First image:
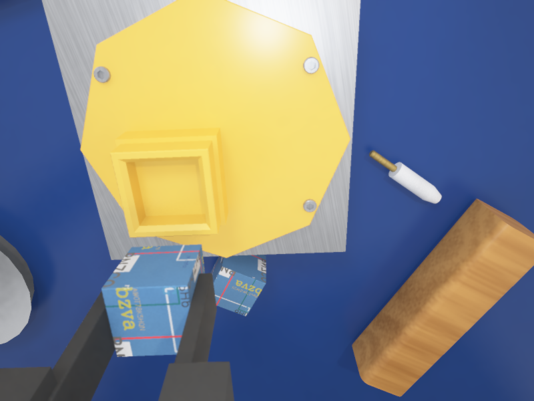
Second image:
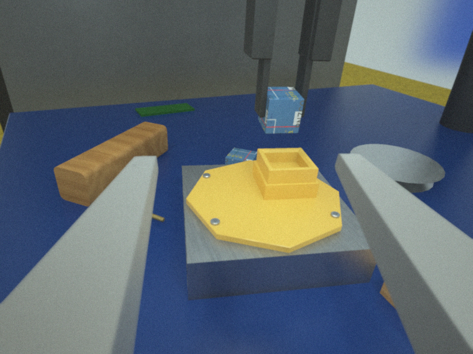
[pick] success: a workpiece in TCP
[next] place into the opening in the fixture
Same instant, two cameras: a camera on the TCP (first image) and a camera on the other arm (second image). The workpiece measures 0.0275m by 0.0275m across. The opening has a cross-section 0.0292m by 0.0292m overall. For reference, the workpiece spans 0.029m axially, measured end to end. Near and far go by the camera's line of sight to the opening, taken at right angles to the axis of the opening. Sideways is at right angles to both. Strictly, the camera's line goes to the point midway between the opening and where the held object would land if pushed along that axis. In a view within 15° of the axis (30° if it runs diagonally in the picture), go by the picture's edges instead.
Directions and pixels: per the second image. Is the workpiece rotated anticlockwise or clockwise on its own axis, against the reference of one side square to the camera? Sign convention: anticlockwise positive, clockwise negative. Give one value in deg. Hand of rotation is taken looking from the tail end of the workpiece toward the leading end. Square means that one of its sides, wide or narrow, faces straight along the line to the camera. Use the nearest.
19
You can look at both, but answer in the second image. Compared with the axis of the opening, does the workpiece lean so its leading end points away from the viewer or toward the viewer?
away
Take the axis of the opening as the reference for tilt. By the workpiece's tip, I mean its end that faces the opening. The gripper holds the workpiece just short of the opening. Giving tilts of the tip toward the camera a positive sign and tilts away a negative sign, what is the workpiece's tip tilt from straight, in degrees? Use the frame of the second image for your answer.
-5°
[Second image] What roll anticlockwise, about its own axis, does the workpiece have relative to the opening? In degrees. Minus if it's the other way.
0
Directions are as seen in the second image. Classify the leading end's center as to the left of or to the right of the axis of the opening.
left
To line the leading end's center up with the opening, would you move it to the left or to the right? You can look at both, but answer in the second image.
right
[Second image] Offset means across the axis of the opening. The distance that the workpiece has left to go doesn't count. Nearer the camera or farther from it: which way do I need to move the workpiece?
Nearer the camera.
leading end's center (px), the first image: [171, 275]
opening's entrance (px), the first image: [166, 196]
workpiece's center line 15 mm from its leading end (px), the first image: [161, 297]
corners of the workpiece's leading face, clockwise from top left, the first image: [131, 246], [201, 243], [208, 303], [143, 305]
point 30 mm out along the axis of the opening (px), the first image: [144, 233]
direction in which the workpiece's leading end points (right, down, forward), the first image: [-0.01, -0.35, 0.94]
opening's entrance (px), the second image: [286, 157]
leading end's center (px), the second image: [277, 126]
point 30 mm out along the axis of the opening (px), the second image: [291, 121]
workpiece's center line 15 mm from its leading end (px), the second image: [279, 109]
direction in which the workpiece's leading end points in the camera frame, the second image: [-0.06, 0.82, 0.57]
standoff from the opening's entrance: 16.3 mm
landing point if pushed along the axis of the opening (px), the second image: [275, 143]
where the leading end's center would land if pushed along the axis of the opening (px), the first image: [180, 253]
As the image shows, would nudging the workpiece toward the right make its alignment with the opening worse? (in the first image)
Yes
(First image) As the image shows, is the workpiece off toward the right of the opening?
Yes
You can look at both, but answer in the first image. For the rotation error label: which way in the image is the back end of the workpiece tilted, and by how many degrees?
Left, 2°
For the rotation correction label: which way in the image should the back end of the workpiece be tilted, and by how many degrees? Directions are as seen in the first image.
Right, 2°
